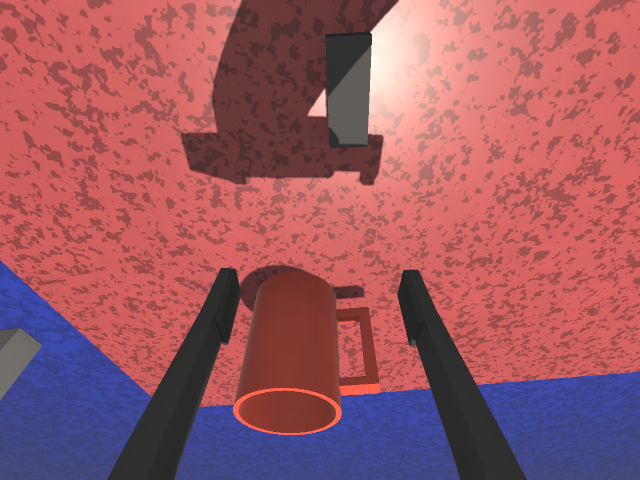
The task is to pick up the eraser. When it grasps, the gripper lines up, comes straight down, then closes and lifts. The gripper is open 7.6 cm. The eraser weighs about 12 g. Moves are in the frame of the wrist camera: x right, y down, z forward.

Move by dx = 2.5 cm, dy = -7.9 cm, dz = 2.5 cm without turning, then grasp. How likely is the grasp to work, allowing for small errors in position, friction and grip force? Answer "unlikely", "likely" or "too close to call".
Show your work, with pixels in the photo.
Open fingertips: (295, 131) and (433, 133)
Their height above the table: 2.0 cm
Way in: clear.
Between the pads: nothing. They close 0.8 cm short of it.
Answer: unlikely
